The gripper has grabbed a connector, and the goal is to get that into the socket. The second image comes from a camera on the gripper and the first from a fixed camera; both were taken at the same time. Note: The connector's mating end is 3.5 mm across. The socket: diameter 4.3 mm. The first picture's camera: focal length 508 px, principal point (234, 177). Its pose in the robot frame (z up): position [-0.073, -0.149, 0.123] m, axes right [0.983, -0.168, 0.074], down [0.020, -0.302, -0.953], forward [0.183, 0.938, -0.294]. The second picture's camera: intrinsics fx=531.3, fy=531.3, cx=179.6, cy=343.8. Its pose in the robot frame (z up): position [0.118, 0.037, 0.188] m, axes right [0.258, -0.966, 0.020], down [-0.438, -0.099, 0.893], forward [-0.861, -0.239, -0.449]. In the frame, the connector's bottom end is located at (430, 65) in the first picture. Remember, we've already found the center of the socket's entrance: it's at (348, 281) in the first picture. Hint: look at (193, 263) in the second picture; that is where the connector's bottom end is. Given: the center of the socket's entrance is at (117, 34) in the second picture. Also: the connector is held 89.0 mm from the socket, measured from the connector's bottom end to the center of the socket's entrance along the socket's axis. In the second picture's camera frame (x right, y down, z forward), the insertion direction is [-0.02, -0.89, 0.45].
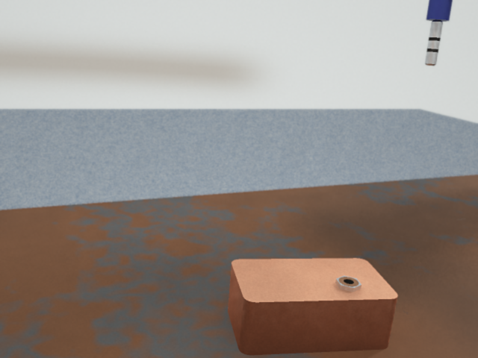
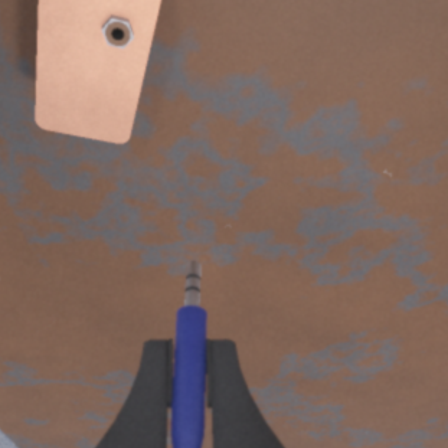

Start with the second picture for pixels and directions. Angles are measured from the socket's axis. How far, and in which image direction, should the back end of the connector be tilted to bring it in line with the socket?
4° to the right
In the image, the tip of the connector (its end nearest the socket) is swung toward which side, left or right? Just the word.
right
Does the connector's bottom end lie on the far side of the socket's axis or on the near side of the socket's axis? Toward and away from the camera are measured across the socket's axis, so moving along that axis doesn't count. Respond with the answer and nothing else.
Near side
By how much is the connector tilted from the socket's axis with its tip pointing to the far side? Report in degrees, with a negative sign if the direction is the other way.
2
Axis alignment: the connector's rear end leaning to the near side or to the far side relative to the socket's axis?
Near side
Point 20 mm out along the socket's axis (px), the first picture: (355, 236)
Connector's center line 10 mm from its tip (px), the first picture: (435, 33)
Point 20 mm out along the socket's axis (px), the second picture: (115, 76)
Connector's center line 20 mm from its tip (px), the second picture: (191, 336)
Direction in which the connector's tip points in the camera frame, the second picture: [0.04, -0.88, 0.48]
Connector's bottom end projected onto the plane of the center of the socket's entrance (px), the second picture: (184, 30)
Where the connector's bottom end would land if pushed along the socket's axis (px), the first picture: (385, 307)
